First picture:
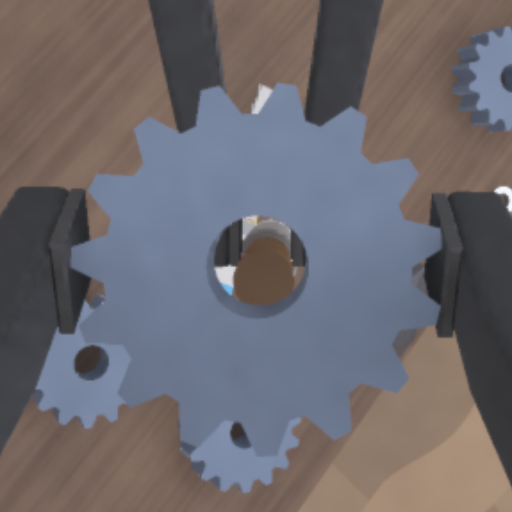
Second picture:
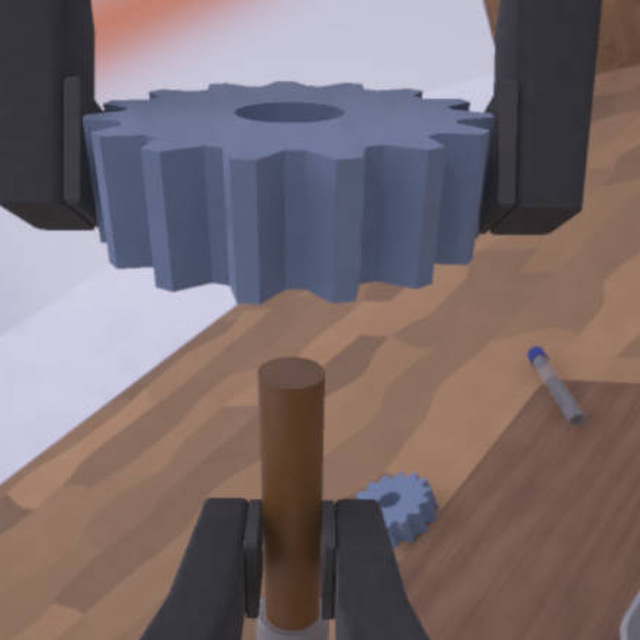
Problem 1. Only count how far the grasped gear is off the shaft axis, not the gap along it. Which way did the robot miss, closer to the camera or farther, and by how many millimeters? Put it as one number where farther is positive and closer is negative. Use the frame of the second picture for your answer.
-5.5 mm
